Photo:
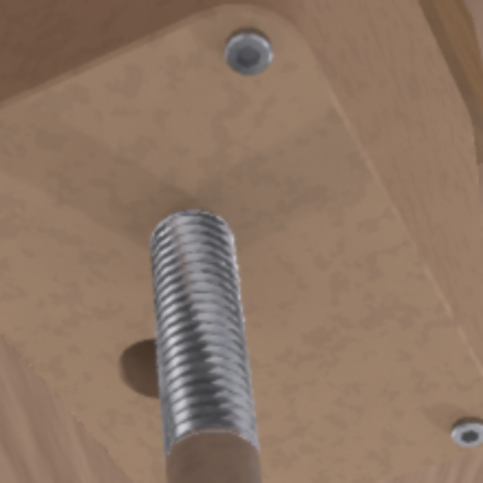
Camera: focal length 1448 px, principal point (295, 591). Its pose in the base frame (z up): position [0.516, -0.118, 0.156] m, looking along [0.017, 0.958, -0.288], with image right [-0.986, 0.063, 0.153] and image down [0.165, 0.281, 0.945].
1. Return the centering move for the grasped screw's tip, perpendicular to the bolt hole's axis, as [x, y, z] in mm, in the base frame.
[7.6, 20.3, 6.1]
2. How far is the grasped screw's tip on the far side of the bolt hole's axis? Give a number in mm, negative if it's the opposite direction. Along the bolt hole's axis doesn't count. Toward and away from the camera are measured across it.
-22.3
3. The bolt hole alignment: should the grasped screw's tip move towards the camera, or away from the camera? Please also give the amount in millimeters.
Away, 22.3 mm
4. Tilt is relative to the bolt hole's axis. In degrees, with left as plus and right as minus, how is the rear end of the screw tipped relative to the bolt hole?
-5.9°
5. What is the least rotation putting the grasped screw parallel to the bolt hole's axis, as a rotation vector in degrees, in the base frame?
[1, 6, 2]
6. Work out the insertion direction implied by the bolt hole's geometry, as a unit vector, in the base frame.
[-0.12, 0.33, -0.94]
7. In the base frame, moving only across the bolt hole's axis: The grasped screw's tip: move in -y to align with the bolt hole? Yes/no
No
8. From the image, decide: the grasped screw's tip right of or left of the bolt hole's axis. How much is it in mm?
Right, 2.7 mm
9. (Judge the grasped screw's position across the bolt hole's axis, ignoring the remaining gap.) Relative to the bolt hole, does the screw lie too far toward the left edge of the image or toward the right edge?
It lies too far toward the right edge.
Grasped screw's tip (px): (191, 240)
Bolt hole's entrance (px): (160, 369)
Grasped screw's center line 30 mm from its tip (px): (209, 434)
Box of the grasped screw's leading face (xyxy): [150, 207, 232, 271]
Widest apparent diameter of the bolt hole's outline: 86 px
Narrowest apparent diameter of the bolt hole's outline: 60 px
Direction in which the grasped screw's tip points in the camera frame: [-0.10, -0.81, 0.58]
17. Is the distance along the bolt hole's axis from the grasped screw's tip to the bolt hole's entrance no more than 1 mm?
Yes
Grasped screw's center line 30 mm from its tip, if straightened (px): (179, 435)
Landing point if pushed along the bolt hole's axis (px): (192, 236)
